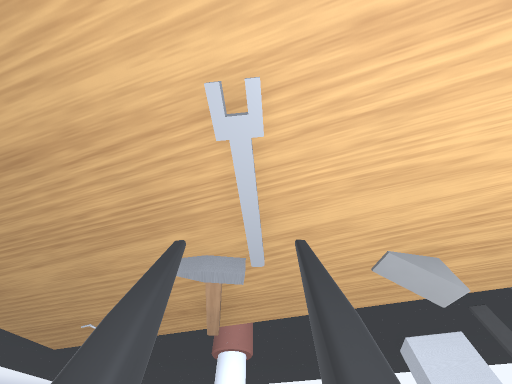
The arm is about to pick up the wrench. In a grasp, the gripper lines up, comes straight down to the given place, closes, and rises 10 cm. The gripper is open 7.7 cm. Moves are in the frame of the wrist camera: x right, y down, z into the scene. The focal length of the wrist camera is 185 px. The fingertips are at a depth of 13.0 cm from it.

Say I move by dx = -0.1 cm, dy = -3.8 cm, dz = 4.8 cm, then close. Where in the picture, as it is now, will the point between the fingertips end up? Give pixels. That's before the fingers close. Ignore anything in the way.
(243, 189)

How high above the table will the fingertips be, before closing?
0.7 cm

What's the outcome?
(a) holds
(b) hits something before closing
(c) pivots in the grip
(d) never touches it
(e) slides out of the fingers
a
